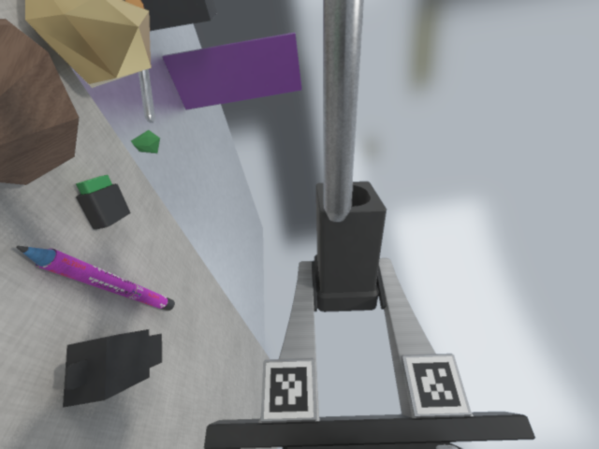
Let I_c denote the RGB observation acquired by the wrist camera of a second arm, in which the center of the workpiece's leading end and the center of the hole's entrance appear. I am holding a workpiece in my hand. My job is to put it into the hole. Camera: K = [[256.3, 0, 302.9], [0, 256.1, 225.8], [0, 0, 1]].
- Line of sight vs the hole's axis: 66°
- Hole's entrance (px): [347, 194]
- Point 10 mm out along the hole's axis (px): [349, 167]
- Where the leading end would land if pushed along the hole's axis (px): [336, 216]
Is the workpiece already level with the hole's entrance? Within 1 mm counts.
Yes
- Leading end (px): [336, 216]
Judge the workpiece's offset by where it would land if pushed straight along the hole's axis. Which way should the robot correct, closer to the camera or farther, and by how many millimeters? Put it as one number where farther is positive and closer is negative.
+17 mm
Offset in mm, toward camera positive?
17 mm
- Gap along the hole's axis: 0 mm
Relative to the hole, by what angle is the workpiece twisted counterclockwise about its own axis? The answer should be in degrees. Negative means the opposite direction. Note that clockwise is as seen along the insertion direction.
-1
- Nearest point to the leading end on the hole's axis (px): [347, 194]
